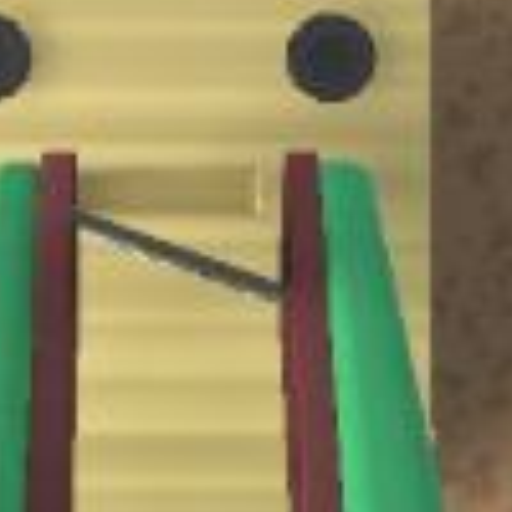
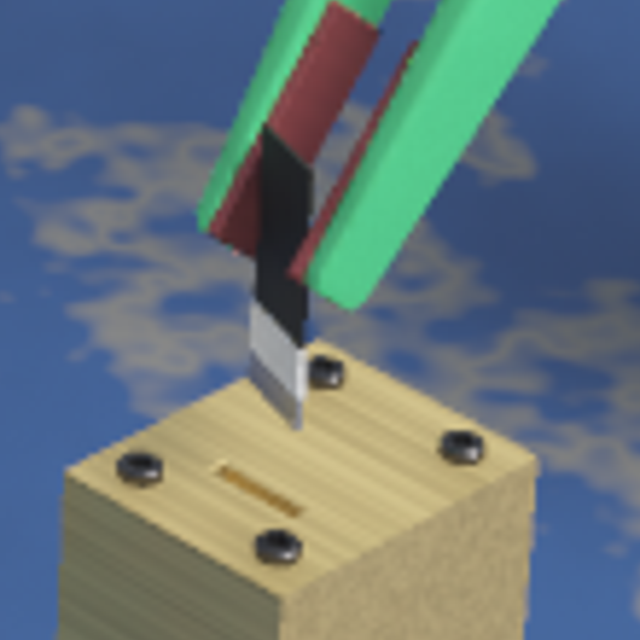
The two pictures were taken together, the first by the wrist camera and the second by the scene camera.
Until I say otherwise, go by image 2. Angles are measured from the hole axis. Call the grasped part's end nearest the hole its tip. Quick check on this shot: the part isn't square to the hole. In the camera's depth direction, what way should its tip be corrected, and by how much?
Toward the camera, 2°

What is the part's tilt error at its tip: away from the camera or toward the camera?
The tip is off by 2° away from the camera.

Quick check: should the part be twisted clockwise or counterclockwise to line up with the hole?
counterclockwise

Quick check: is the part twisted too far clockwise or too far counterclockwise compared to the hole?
clockwise

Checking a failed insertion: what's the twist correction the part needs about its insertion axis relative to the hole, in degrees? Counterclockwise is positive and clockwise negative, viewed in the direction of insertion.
20°

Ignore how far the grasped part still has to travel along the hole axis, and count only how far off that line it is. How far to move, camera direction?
3.8 mm toward the camera.

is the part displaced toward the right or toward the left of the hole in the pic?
toward the right

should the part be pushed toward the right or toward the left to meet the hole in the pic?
toward the left

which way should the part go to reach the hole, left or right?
left

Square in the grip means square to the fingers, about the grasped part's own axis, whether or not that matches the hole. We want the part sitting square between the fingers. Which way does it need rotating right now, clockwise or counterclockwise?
It needs rotating counterclockwise, by 20°.
